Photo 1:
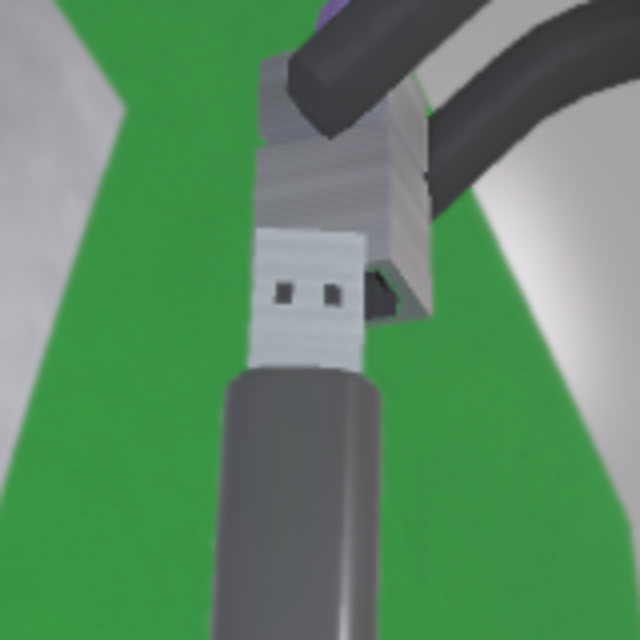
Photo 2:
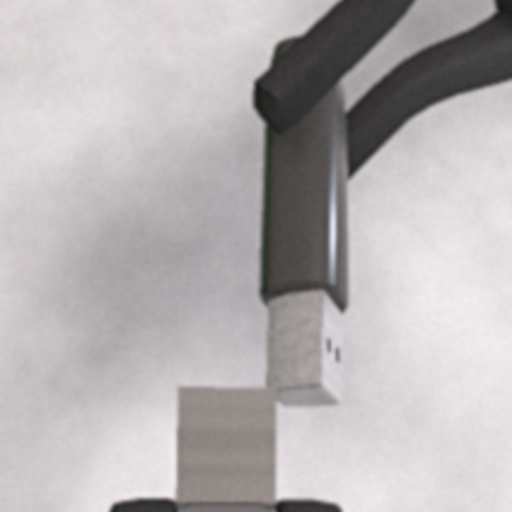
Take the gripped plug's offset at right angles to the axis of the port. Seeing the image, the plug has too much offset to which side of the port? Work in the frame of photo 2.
The right

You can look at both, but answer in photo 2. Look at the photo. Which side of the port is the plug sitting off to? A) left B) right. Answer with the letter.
B

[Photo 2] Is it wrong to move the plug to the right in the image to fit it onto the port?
Yes

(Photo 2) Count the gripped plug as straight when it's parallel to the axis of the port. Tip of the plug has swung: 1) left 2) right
1
